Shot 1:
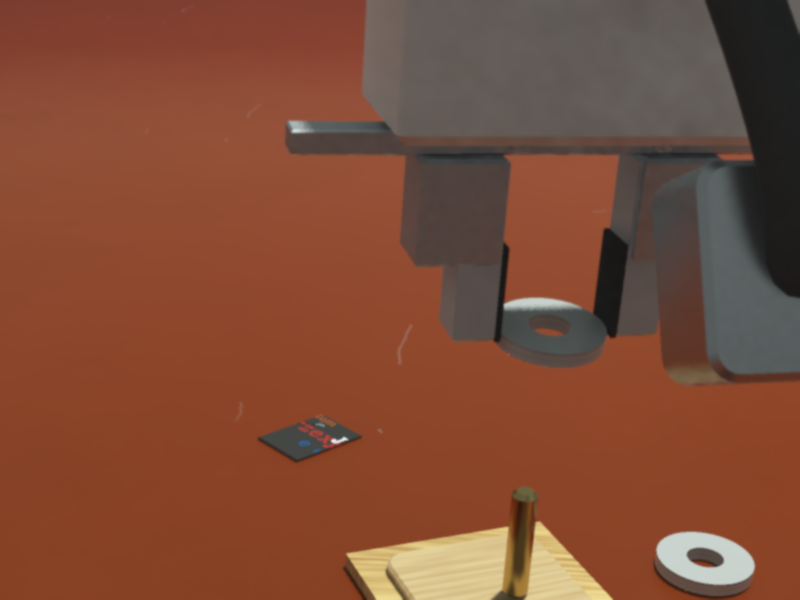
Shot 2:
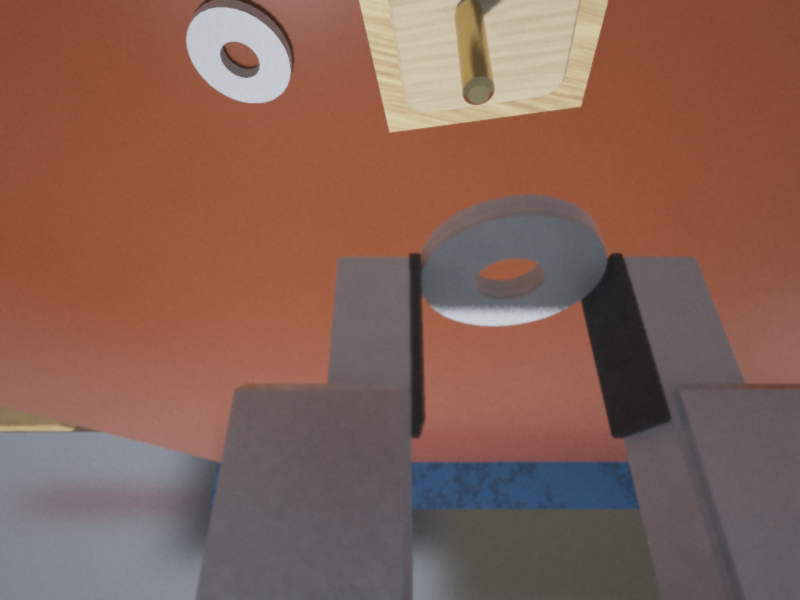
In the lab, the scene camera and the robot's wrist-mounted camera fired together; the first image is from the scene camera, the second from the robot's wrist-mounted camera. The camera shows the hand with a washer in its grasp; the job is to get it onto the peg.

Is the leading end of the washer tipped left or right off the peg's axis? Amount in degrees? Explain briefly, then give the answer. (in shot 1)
Leading end at (547, 339)
10 mm back along its center line: (553, 304)
If it were straight, that would be at (551, 302)
The difference has a component of 1.9 px right
At about 4.08 px/mm, that's 1.9 / 4.08 = 0.5 mm
Its tail end leans asin(0.5 / 10) = 3° that way, so its leading end points left
=> left, 3°

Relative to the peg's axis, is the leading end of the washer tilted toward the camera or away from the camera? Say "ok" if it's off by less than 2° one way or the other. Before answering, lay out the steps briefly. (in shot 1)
If it were straight, the washer would be seen about 68° from end-on
It's seen about 61° from end-on
Its tail end leans 68 - 61 = 7° toward the camera, so its leading end points away from the camera
=> away

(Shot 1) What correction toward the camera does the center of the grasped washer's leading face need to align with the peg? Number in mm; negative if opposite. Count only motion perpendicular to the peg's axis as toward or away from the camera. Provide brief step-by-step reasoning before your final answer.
Shot 1: leading end at (547, 339), peg at (525, 491)
Shot 2: leading end at (505, 260), peg at (478, 94)
Let g be the gap along the axis, d the offset away from shot 1's camera, and s the offset to the right in shot 1
s ≈ 1.4 mm
In shot 1 it looks 38.0 mm out along the axis: 0.88 g + 0.48 d = 38.0
In shot 2 it looks 0.9 mm across the axis (right is positive): -0.6 d - 0.8 s = 0.9
Solving: g = 45.0 mm, d = -3.4 mm
=> -3.4
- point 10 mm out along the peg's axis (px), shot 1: (529, 457)
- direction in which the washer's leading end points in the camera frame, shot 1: [-0.09, 0.88, 0.47]
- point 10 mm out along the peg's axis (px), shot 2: (483, 126)
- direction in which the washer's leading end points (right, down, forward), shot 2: [0.01, -0.83, 0.56]
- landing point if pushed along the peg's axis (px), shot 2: (481, 80)
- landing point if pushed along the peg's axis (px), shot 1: (530, 497)

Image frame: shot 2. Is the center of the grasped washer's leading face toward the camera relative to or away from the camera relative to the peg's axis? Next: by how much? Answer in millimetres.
toward, 3.4 mm
